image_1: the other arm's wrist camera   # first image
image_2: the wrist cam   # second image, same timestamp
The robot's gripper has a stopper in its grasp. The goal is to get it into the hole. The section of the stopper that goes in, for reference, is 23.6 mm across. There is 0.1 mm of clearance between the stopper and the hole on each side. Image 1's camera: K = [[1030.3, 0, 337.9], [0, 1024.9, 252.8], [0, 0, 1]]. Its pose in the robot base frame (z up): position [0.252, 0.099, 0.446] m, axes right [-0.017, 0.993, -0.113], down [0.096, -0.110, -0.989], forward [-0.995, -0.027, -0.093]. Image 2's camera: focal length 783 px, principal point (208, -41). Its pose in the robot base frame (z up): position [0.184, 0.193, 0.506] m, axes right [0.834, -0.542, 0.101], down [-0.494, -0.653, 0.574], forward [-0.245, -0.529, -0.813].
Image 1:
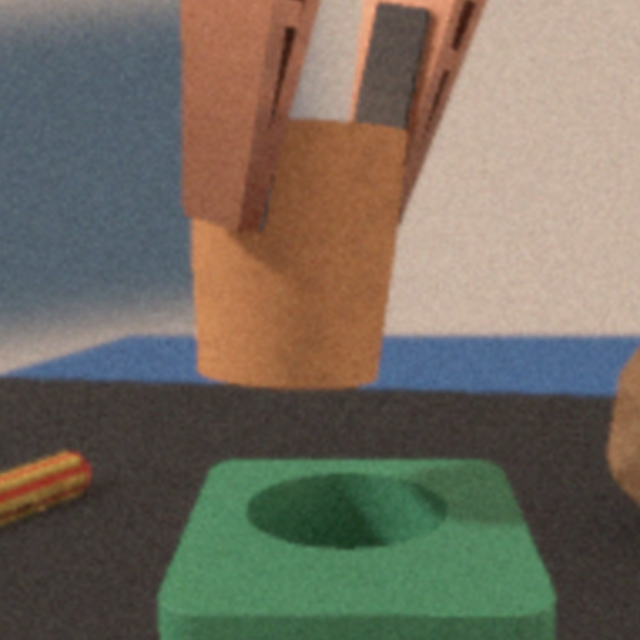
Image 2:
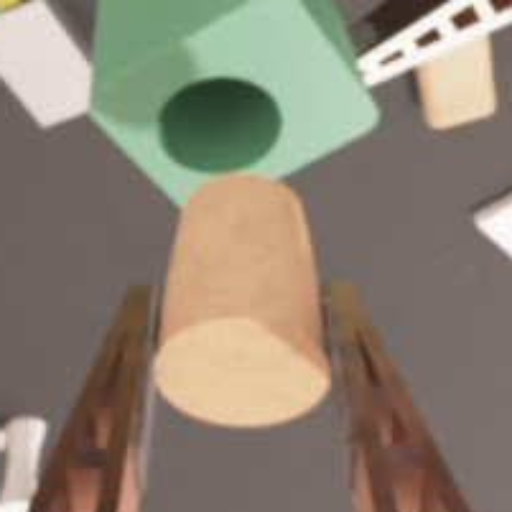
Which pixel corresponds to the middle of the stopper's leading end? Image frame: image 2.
(242, 216)

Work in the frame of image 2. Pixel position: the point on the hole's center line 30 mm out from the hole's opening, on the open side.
(235, 257)

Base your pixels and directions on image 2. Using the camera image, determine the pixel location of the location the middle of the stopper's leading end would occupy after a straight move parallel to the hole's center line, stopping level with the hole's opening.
(233, 152)

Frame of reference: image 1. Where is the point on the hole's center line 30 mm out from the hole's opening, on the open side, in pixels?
(345, 257)

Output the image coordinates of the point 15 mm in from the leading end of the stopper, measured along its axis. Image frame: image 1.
(294, 246)

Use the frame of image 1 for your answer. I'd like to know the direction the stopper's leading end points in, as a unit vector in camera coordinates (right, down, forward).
[-0.05, 1.00, 0.04]

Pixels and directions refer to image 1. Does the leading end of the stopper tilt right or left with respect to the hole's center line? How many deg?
3 degrees left

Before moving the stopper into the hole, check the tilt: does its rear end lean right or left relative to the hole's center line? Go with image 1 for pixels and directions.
Right

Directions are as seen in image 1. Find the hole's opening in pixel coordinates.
(346, 507)

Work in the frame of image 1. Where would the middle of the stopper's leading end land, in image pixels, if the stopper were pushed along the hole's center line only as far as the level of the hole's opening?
(289, 503)

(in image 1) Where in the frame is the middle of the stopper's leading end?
(287, 373)

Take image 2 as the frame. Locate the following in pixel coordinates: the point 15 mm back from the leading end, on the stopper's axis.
(241, 290)

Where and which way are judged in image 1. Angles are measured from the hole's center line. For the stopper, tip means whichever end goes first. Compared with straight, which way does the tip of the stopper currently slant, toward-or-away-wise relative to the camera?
Toward the camera

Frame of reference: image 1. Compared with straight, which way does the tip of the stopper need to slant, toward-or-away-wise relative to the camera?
Away from the camera

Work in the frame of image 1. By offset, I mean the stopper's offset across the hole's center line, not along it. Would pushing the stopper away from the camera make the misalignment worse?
Yes

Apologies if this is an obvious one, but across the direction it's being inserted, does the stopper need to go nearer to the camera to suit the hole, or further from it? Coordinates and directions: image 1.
nearer

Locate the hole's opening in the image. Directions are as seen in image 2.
(219, 127)

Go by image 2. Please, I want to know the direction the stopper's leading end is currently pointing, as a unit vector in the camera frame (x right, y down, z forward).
[0.04, -0.49, 0.87]

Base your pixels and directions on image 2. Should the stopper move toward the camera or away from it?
toward

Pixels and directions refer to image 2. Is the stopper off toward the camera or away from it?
away
